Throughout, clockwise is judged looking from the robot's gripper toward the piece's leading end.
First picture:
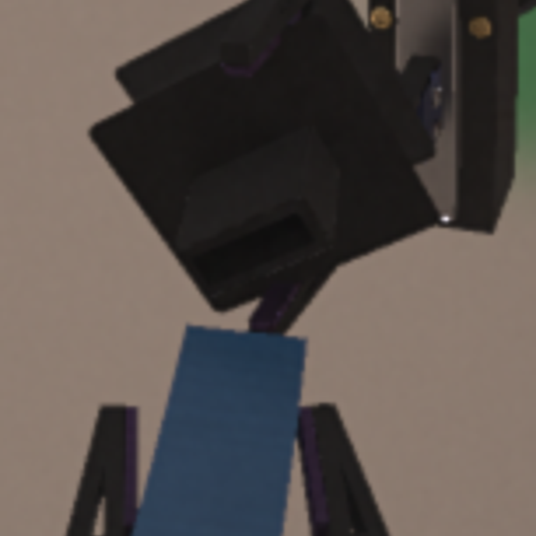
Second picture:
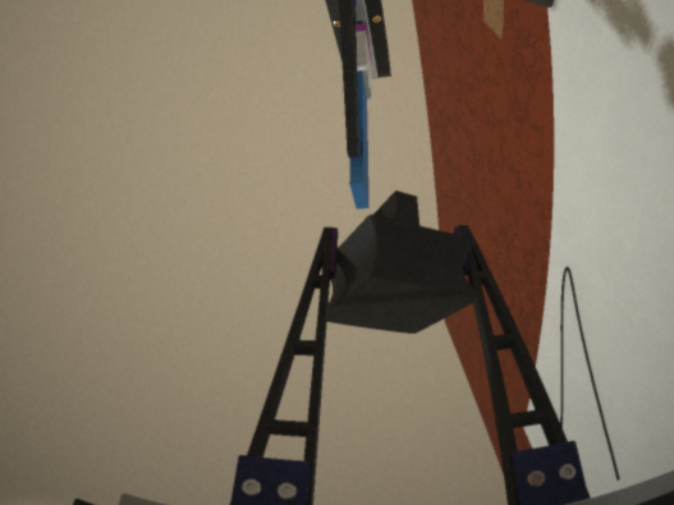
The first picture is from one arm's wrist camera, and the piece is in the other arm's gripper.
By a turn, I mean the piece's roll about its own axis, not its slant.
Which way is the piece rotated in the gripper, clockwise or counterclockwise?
clockwise

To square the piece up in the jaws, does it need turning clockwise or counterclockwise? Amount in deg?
counterclockwise, 26 degrees
